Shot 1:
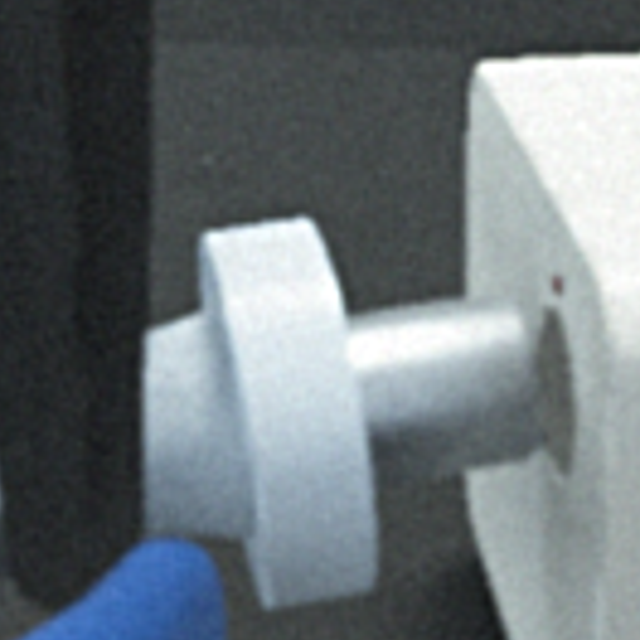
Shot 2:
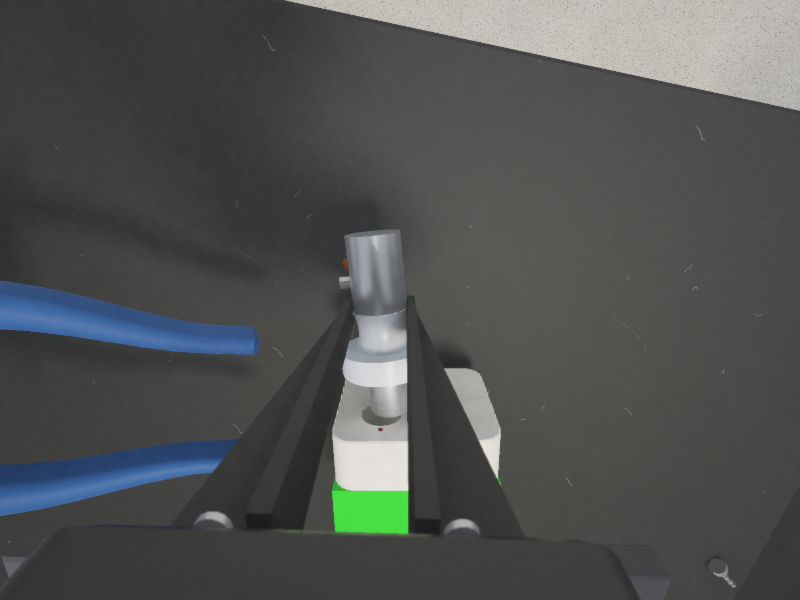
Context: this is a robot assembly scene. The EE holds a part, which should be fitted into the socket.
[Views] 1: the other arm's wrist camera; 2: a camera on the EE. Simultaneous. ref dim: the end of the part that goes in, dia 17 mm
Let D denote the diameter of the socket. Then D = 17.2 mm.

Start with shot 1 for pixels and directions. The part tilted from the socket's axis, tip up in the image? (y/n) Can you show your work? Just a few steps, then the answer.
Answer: Tip at (518, 376)
30 mm back along its center line: (219, 426)
If it were straight, that would be at (215, 398)
The difference has a component of 27.8 px down in the image
At about 10.36 px/mm, that's 27.8 / 10.36 = 2.7 mm
Its tail end leans asin(2.7 / 30) = 5° that way, so its tip points up in the image
Answer: yes
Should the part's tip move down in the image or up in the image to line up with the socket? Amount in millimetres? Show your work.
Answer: Tip at (518, 376), socket at (555, 392)
Gap along the axis ≈ 2.8 mm
Pushed straight in, it lands at (546, 374)
Its miss has a component of 19.4 px up in the image
Scale that way ≈ 10.07 px/mm
Offset = 19.4 / 10.07 = 1.9 mm
Answer: 1.9 mm down
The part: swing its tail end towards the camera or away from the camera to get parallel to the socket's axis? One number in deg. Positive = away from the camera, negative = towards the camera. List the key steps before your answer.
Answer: If it were straight, the part would be seen about 79° from end-on
It's seen about 77° from end-on
Its tail end leans 79 - 77 = 2° towards the camera, so its tip points away from the camera
Answer: 2
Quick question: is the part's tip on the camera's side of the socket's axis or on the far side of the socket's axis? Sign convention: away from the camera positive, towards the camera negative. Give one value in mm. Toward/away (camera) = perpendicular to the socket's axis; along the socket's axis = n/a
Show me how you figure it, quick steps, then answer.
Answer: Shot 1: tip at (518, 376), socket at (555, 392)
Shot 2: tip at (391, 407), socket at (381, 413)
Let g be the gap along the axis, d the offset away from shot 1's camera, and s the offset downward in shot 1
s ≈ -1.9 mm
In shot 1 it looks 3.6 mm out along the axis: 0.98 g + 0.21 d = 3.6
In shot 2 it looks 4.3 mm across the axis (right is positive): 0.91 d - 0.42 s = 4.3
Solving: g = 2.8 mm, d = 3.8 mm
Answer: 3.8
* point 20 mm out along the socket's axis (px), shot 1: (353, 408)
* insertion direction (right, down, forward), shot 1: [0.98, -0.08, 0.20]
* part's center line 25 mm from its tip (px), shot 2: (385, 353)
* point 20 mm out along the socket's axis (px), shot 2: (380, 372)
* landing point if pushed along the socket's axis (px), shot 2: (391, 413)
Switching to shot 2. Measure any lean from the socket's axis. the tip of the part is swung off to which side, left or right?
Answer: right
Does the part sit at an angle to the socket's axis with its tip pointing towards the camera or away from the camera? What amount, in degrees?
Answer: 4° towards
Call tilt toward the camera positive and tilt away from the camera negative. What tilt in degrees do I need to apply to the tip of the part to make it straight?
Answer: -4°
